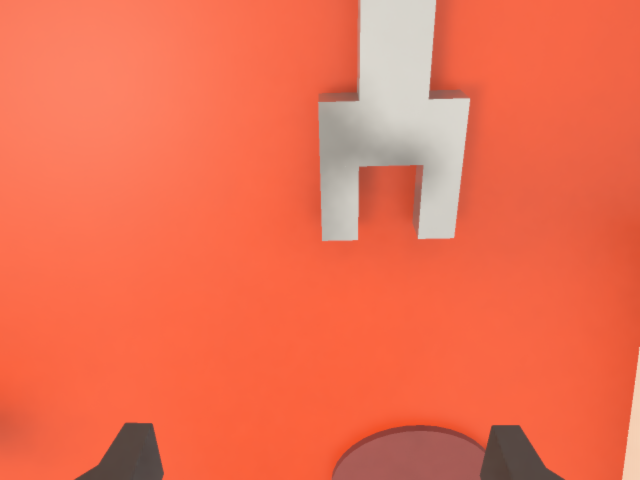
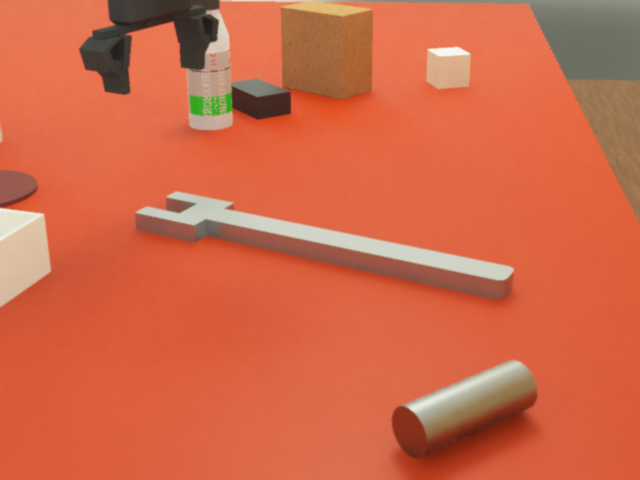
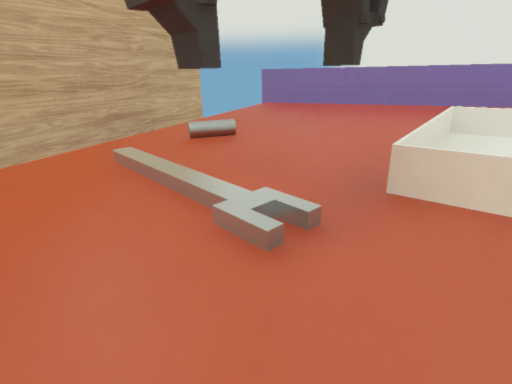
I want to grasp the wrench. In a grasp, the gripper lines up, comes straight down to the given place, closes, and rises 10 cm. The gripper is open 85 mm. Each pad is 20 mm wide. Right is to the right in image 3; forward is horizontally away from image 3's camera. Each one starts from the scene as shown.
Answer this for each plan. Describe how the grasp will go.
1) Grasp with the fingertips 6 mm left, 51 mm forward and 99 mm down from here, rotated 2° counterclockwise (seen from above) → It swings in the fingers, since they grip too far from its center of mass.
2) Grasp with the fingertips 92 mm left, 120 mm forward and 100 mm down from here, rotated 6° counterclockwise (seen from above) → It's held firmly, and lifts cleanly.
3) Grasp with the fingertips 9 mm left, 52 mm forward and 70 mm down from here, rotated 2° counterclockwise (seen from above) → The fingers miss it, and close on air.
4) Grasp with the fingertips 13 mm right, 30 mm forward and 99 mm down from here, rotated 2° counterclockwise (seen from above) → It swings in the fingers, since they grip too far from its center of mass.
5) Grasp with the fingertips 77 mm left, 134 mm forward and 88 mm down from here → The fingers miss it, and close on air.
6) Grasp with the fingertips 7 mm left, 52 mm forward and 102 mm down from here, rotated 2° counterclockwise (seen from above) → It swings in the fingers, since they grip too far from its center of mass.
